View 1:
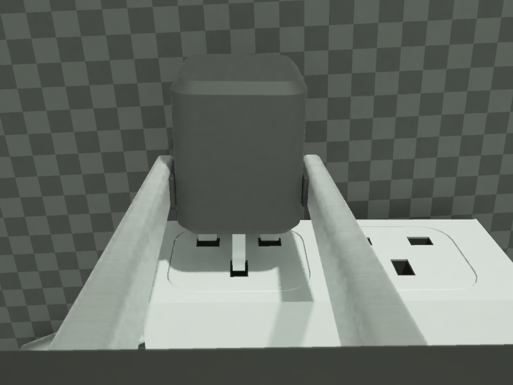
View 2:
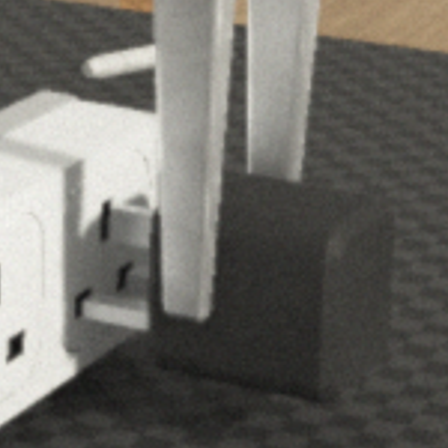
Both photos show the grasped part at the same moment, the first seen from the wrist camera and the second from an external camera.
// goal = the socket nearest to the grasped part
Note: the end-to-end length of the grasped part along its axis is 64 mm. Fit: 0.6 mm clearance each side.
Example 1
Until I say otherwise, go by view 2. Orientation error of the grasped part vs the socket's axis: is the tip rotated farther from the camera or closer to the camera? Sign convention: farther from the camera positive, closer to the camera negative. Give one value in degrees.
0

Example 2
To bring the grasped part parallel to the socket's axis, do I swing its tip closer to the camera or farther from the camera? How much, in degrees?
0°

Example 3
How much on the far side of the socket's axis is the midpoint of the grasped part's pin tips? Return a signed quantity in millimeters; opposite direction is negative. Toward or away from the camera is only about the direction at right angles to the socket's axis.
0.1

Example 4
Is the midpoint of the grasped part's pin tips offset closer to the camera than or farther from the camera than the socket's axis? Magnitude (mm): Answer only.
0.1 mm farther

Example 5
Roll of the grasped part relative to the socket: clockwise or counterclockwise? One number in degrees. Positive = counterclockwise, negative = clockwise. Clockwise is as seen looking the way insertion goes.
0
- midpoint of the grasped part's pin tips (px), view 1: (238, 252)
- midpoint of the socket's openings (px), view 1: (239, 256)
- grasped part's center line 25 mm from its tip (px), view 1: (238, 186)
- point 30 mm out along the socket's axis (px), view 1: (238, 175)
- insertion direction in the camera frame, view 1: [-0.01, 0.91, 0.42]
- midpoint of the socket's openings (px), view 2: (105, 250)
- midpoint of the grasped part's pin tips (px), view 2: (110, 251)
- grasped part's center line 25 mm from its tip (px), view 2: (208, 270)
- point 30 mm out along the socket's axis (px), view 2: (222, 273)
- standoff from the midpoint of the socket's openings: 1.4 mm
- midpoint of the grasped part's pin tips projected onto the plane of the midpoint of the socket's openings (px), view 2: (105, 250)
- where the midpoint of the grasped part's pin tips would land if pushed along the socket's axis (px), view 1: (238, 256)

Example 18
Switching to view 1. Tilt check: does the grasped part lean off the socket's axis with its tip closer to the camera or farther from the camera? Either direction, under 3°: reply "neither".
neither
